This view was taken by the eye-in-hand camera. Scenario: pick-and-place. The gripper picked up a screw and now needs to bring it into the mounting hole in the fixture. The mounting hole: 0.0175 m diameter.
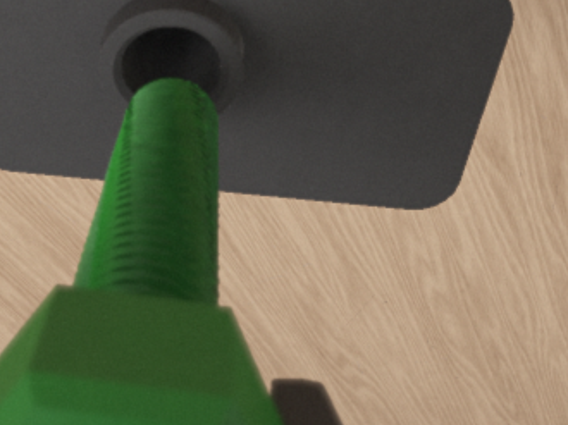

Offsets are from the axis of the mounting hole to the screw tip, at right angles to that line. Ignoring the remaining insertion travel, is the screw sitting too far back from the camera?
Yes.
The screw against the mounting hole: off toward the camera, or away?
away
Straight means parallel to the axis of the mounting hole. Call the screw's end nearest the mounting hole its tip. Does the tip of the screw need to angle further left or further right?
Further left
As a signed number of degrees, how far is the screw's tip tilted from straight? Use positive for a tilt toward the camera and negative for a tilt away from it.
-20°
